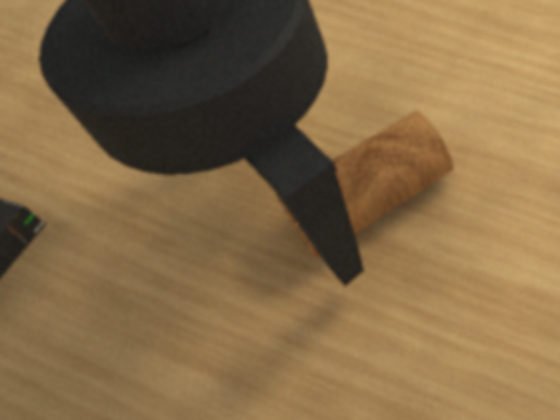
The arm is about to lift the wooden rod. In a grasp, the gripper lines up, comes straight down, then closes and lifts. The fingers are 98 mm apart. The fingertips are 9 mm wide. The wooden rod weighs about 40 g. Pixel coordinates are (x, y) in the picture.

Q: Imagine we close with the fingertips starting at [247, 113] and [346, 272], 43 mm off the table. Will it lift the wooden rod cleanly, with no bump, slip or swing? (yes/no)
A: no
